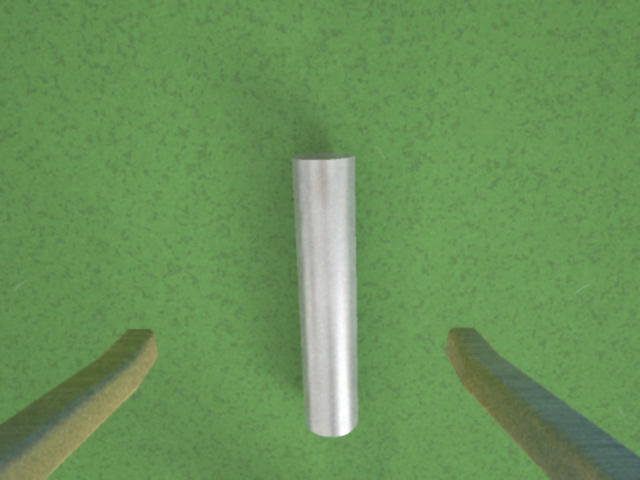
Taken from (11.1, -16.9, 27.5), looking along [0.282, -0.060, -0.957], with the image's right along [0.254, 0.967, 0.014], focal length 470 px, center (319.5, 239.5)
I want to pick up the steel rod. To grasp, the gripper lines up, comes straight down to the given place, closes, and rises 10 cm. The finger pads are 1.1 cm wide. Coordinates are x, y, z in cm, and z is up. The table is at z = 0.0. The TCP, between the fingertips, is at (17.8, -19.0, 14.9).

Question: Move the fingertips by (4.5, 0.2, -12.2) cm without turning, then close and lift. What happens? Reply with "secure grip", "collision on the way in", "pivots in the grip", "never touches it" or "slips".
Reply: slips

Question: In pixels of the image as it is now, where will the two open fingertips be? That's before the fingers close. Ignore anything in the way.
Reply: (255, 305) and (406, 304)

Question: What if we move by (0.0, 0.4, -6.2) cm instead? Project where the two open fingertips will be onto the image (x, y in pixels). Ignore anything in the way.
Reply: (211, 269) and (415, 268)

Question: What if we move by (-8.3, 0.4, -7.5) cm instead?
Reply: (152, 69) and (368, 70)

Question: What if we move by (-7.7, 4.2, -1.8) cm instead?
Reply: (222, 42) and (527, 43)
